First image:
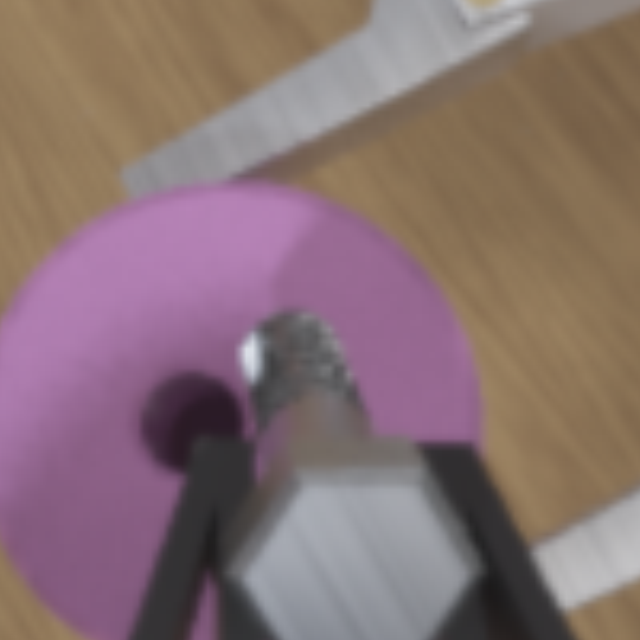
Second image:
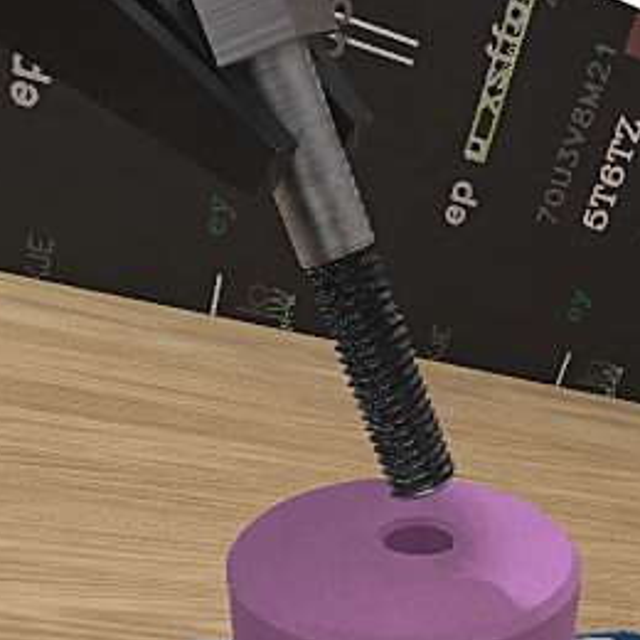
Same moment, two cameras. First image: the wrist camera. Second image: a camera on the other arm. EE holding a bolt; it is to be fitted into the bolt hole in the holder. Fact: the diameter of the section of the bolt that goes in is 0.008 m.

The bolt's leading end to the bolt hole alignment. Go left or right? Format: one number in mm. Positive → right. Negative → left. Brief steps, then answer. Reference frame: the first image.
Leading end at [291, 354], bolt hole at [191, 422]
Gap along the axis ≈ 11.3 mm
Pushed straight in, it lands at [294, 366]
Its miss has a component of 103.3 px right
Scale that way ≈ 11.76 px/mm
Offset = 103.3 / 11.76 = 8.8 mm
Answer: -8.8
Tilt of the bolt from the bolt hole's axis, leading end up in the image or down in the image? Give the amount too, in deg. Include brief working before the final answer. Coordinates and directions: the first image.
Leading end at [291, 354]
50 mm back along its center line: [355, 573]
If it were straight, that would be at [269, 273]
The difference has a component of 298.4 px down in the image
At about 17.86 px/mm, that's 298.4 / 17.86 = 16.7 mm
Its rear end leans asin(16.7 / 50) = 20° that way, so its leading end points up in the image
Answer: up, 20 degrees
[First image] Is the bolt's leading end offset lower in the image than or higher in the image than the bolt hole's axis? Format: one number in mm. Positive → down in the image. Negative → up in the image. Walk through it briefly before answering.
Leading end at [291, 354], bolt hole at [191, 422]
Gap along the axis ≈ 11.3 mm
Pushed straight in, it lands at [294, 366]
Its miss has a component of 55.0 px up in the image
Scale that way ≈ 11.58 px/mm
Offset = 55.0 / 11.58 = 4.7 mm
Answer: -4.7
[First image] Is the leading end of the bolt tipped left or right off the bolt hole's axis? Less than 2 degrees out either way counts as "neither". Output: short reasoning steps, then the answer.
Leading end at [291, 354]
50 mm back along its center line: [355, 573]
If it were straight, that would be at [269, 273]
The difference has a component of 83.2 px right
At about 18.17 px/mm, that's 83.2 / 18.17 = 4.6 mm
Its rear end leans asin(4.6 / 50) = 5° that way, so its leading end points left
Answer: left
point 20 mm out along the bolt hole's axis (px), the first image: [172, 407]
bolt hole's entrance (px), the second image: [419, 535]
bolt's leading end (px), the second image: [424, 485]
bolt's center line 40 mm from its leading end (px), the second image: [283, 104]
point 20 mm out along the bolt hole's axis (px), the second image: [420, 381]
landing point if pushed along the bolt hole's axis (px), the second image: [423, 574]
